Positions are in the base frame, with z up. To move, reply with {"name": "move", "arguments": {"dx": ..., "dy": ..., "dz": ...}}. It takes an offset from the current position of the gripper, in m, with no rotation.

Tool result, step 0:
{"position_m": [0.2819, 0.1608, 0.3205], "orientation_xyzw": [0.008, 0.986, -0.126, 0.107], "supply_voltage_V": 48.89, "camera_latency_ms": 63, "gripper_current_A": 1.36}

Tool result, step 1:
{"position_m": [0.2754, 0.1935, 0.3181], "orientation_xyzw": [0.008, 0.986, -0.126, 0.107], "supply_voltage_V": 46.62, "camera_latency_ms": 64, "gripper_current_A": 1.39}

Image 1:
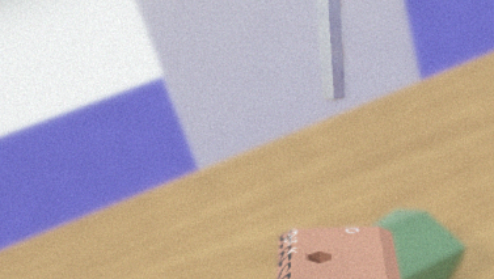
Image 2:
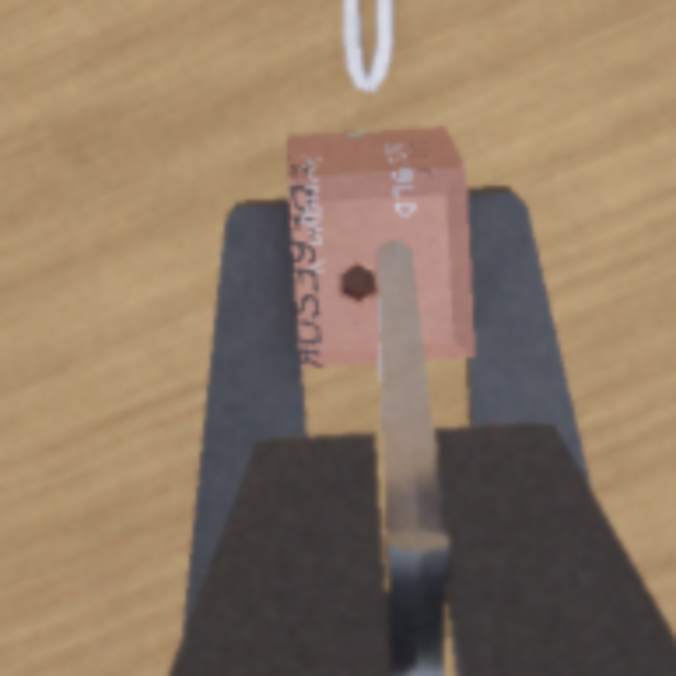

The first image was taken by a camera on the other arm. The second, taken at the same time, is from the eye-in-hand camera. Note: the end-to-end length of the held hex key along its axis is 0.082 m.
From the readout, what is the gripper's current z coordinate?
0.3181
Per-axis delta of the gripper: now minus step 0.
[-0.0065, 0.0327, -0.0024]
